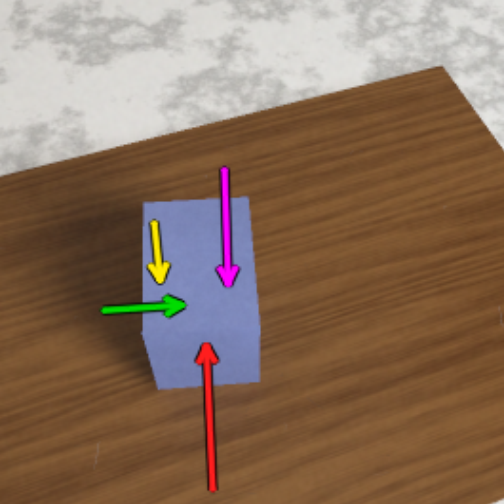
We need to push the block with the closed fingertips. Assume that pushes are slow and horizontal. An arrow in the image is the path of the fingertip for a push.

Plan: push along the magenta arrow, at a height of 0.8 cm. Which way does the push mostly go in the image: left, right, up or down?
down

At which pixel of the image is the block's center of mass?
(202, 294)

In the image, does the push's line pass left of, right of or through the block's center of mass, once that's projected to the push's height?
Right of it

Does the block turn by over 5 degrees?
Yes.
